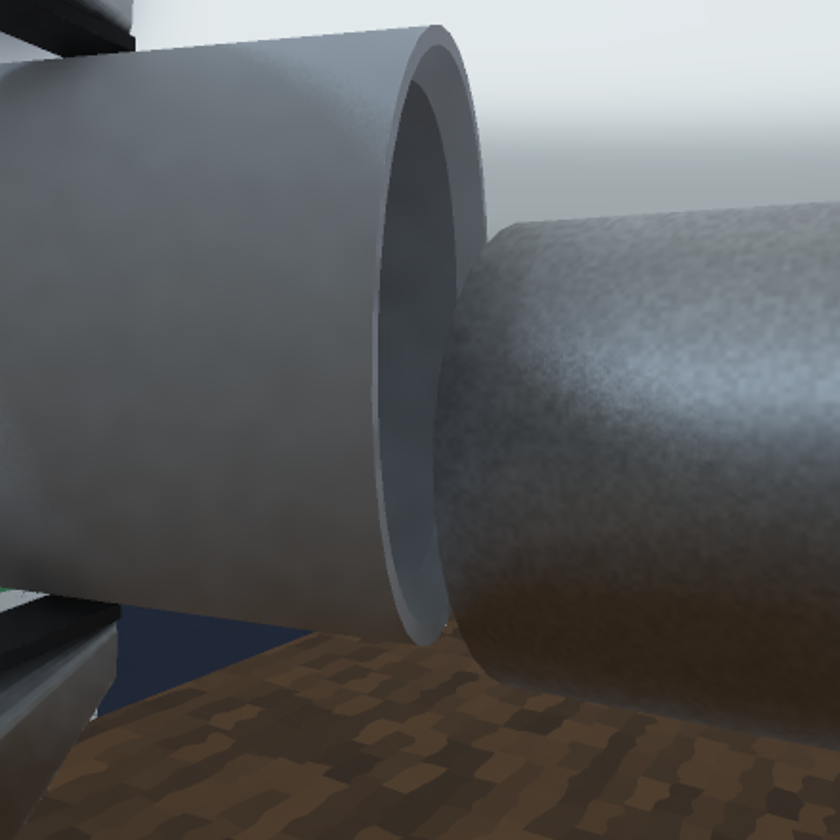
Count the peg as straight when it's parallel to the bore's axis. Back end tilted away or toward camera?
toward
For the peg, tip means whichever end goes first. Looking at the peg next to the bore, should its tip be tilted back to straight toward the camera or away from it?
Its tip should be tilted back toward the camera.
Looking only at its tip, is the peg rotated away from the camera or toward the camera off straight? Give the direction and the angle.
Away from the camera, 14°
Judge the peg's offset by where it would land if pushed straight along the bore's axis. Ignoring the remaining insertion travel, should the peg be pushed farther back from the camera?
No.
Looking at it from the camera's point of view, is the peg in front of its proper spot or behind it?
behind
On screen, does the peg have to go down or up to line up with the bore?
Up
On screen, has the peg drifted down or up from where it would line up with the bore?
Down
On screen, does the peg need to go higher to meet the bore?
Yes
